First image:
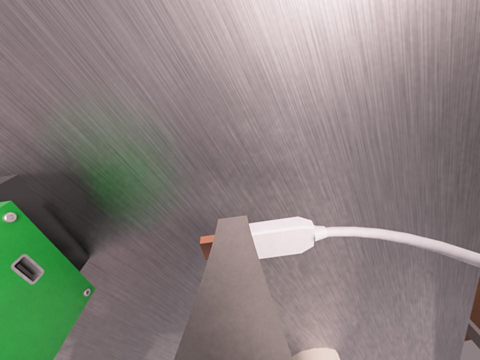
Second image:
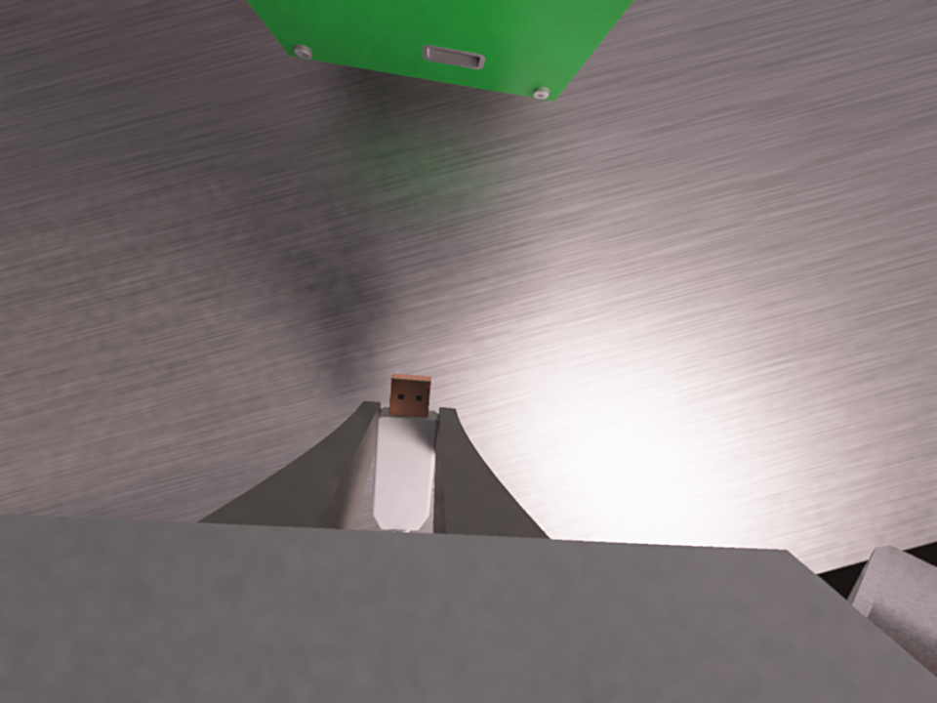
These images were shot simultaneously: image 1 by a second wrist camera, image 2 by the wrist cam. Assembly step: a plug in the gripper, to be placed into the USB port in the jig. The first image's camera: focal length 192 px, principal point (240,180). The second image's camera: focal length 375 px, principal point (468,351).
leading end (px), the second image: (411,377)
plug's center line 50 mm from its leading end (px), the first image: (306,234)
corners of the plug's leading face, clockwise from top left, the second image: (392,373), (431,376), (431,381), (390,378)

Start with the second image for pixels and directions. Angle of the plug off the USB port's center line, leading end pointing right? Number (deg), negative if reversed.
0

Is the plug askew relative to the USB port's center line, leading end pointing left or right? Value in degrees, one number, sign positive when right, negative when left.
0
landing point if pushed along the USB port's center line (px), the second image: (439,58)
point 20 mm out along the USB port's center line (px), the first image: (68,264)
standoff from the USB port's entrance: 83.5 mm

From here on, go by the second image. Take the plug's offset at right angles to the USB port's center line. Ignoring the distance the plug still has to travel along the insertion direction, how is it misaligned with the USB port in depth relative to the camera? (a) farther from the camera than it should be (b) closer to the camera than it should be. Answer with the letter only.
a

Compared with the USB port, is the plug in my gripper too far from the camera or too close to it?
It's too far from the camera.
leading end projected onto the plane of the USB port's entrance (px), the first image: (37,270)

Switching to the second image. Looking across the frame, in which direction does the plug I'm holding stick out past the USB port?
To the left.

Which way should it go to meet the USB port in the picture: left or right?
Right
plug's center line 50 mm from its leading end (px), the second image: (400,516)
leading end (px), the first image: (202,248)
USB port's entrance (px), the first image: (28,269)
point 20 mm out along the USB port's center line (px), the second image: (445,147)
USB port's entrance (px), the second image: (453,57)
